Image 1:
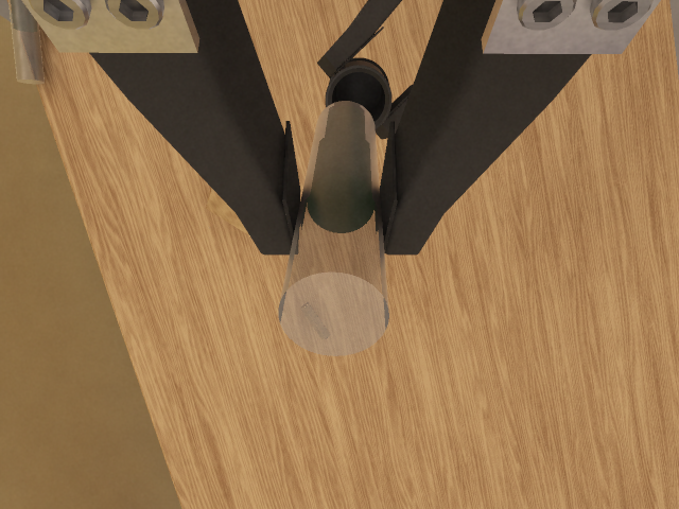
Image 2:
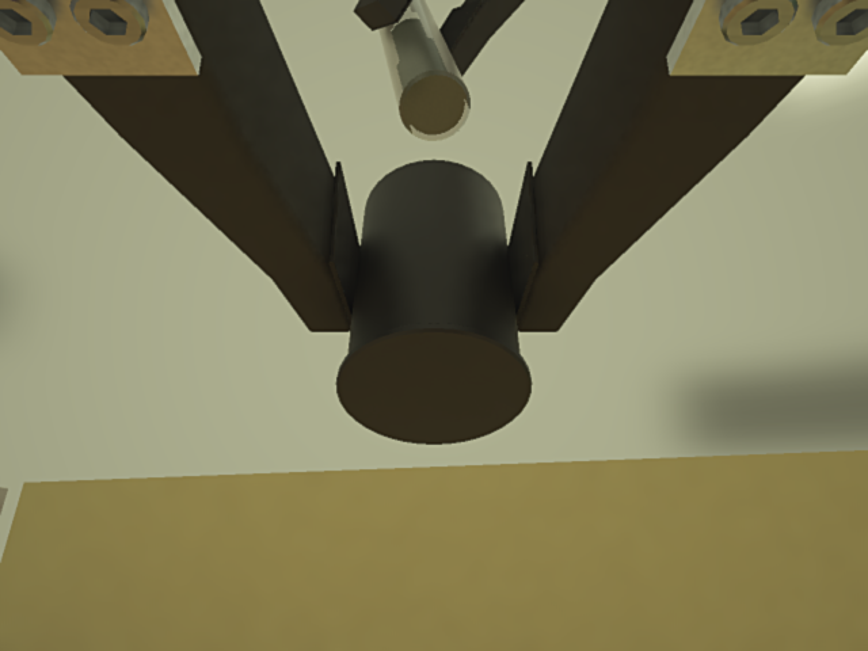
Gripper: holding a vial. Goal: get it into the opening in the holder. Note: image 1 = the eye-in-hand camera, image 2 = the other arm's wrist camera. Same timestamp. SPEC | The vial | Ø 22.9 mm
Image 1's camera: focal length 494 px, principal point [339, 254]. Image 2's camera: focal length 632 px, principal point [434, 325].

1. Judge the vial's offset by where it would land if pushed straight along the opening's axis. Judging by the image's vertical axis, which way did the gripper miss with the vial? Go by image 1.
Down

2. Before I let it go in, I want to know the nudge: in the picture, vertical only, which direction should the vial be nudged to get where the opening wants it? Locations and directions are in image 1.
Up

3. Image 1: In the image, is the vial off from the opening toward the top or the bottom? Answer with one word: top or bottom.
bottom

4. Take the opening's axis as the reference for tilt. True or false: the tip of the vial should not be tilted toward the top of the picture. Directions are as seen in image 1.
True

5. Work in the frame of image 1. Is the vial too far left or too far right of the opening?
left

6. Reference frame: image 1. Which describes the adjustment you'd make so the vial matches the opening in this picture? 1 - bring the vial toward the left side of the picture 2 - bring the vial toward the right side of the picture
2
